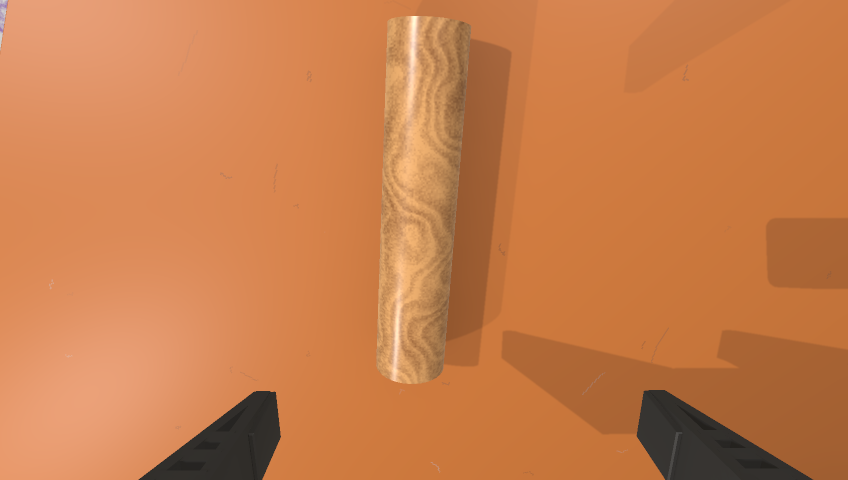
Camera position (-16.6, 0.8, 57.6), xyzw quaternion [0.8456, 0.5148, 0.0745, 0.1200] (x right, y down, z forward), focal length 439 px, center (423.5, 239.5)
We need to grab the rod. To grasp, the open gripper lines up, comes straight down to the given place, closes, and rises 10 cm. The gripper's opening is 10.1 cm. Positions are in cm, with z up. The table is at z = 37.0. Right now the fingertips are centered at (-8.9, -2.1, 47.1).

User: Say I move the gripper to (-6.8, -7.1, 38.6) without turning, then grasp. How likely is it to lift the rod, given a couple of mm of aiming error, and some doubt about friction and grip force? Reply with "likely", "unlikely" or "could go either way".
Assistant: unlikely
